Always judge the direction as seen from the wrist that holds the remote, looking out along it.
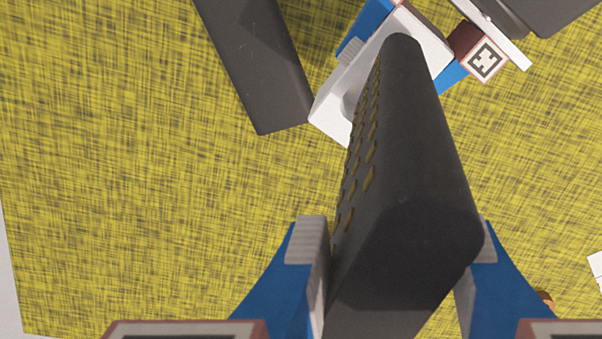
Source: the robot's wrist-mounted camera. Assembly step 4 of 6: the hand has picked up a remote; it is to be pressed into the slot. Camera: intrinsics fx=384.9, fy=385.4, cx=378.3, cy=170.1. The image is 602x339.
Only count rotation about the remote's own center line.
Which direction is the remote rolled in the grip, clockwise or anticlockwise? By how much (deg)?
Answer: Clockwise, 25°
